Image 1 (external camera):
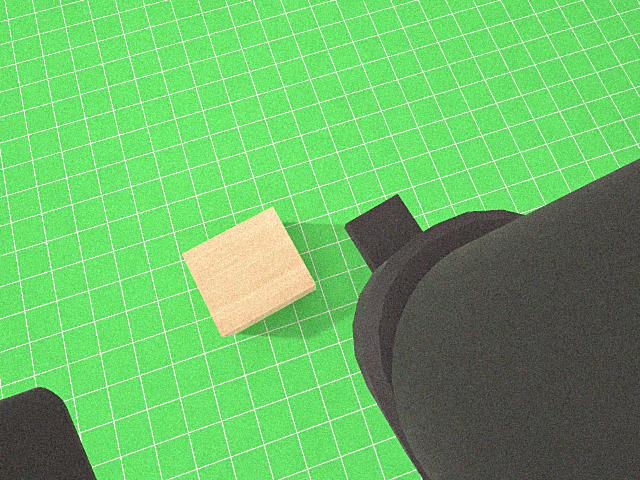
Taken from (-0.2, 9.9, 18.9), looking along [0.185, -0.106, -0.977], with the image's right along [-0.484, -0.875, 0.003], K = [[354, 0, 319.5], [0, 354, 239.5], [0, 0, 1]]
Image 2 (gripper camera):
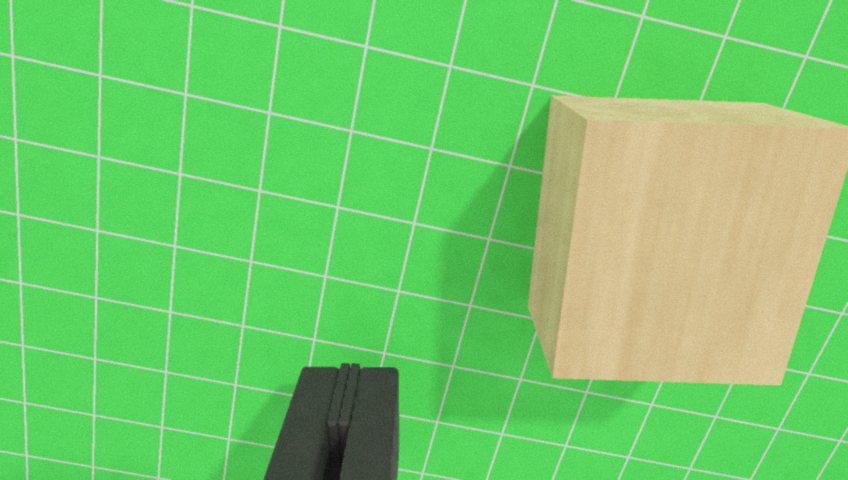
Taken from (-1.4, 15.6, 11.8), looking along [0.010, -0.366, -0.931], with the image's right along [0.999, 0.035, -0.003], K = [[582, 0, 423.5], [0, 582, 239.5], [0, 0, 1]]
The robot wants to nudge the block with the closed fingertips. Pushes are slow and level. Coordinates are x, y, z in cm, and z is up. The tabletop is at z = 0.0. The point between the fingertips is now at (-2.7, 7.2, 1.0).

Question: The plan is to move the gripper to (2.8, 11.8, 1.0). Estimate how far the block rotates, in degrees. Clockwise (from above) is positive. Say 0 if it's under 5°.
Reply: 0
